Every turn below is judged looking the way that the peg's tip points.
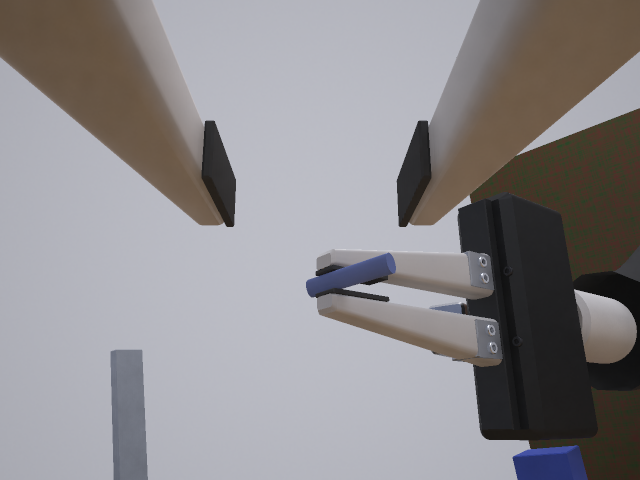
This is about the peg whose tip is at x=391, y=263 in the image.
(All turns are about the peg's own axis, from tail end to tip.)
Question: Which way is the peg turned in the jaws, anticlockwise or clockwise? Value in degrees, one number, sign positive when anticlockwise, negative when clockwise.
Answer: -17
